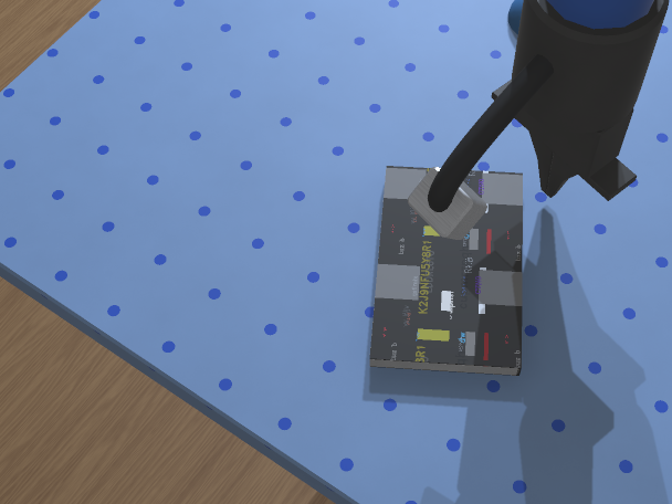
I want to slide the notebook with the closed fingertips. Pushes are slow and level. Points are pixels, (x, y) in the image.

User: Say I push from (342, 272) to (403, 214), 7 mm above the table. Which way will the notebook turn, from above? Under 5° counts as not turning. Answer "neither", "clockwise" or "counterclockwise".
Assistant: clockwise
